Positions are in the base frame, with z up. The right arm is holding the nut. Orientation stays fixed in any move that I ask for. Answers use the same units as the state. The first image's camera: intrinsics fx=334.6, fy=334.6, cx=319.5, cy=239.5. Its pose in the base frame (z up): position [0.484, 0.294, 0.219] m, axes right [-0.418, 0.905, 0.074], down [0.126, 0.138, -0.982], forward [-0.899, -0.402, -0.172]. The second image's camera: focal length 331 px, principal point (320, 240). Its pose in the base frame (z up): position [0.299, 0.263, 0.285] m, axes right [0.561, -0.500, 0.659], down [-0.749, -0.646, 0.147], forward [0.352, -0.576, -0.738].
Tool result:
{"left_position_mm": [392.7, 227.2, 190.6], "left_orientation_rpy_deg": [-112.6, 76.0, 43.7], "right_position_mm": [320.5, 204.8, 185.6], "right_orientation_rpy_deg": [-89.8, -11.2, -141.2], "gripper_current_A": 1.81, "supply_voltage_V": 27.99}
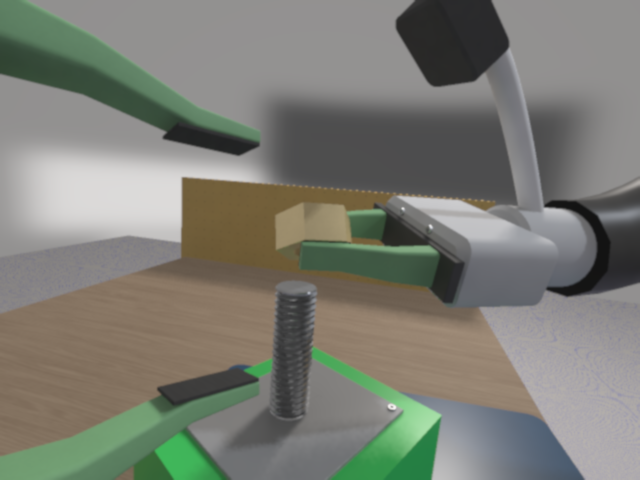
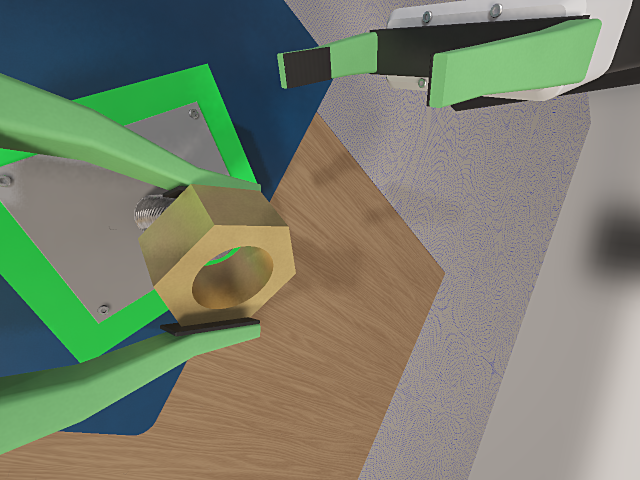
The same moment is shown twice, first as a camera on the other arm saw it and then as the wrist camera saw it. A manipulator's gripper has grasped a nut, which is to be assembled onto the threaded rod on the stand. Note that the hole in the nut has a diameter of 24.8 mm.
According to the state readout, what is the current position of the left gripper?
[392.7, 227.2, 190.6]

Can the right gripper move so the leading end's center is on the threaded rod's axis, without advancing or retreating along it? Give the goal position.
[326.0, 197.1, 185.6]

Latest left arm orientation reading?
[-112.6, 76.0, 43.7]
